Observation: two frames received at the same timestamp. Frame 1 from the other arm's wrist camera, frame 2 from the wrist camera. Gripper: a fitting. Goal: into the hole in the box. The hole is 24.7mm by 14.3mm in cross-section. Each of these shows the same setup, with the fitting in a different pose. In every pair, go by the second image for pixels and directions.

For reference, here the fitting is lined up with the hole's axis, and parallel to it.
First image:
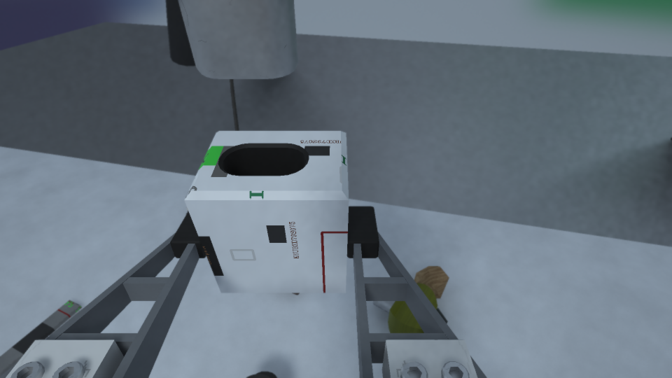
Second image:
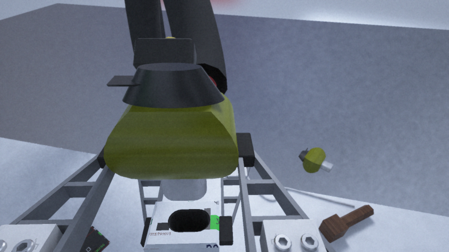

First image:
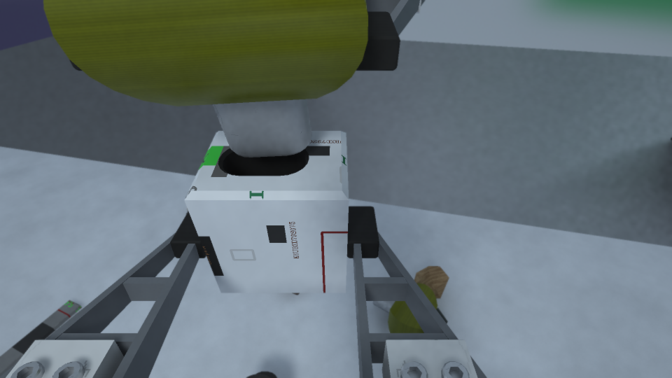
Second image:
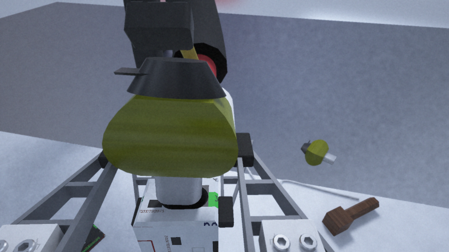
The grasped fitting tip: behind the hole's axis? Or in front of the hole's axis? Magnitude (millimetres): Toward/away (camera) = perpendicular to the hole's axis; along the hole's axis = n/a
in front, 2.1 mm
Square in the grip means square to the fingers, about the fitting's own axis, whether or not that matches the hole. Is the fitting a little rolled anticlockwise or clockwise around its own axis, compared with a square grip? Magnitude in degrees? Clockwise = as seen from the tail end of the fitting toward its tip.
0°
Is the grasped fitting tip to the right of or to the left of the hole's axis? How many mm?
left, 2.9 mm
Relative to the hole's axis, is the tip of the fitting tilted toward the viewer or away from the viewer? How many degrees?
toward, 7°
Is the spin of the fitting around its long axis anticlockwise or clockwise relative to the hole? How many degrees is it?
0°
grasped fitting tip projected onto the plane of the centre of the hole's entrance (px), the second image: (180, 201)

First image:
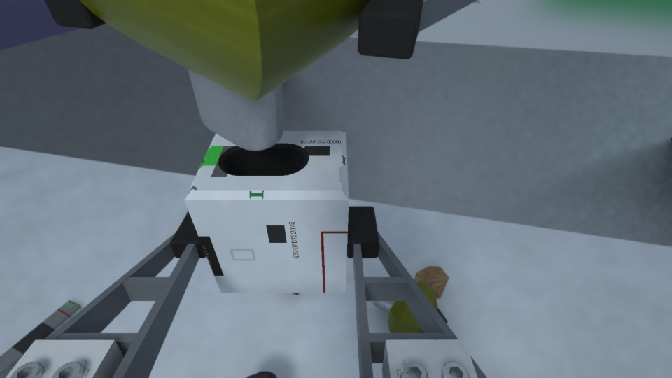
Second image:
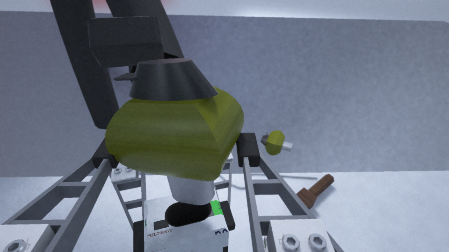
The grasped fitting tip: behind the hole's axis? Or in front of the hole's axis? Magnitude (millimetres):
behind, 1.4 mm
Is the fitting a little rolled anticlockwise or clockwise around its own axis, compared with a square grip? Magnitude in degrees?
clockwise, 19°
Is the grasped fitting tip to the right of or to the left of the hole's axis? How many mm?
right, 3.8 mm
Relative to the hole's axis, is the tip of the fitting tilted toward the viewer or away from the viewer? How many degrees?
toward, 8°
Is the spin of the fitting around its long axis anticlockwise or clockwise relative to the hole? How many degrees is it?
clockwise, 34°
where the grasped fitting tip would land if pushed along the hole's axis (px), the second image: (194, 208)

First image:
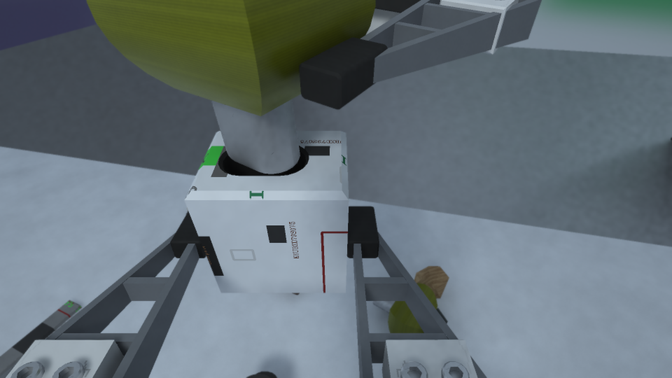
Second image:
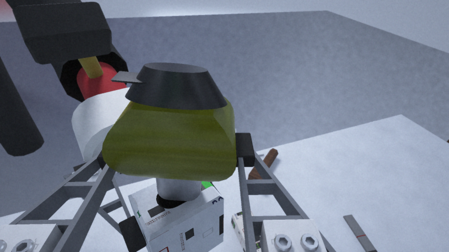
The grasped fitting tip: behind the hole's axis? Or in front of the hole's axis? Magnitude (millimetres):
in front, 0.1 mm
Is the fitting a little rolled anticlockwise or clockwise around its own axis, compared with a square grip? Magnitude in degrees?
clockwise, 2°
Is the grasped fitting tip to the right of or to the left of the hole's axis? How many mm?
0.0 mm
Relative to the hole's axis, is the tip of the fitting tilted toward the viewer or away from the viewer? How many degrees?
away, 2°
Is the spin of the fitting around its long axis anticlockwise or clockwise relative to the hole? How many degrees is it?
clockwise, 36°
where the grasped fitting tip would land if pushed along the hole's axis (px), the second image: (179, 192)

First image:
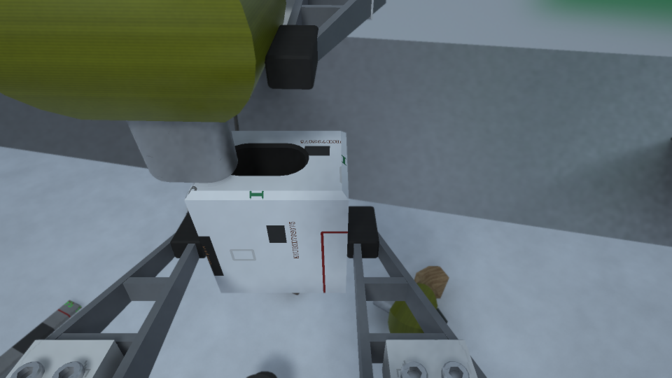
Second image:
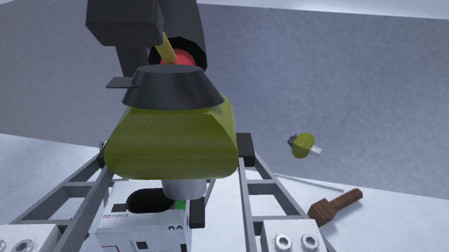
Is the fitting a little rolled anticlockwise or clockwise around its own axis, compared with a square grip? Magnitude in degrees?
0°
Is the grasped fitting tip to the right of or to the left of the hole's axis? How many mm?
right, 19.3 mm
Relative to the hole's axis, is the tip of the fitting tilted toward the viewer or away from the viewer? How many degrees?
0°
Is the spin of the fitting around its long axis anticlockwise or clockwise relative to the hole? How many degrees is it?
clockwise, 2°
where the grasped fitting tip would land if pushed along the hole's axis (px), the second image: (185, 190)
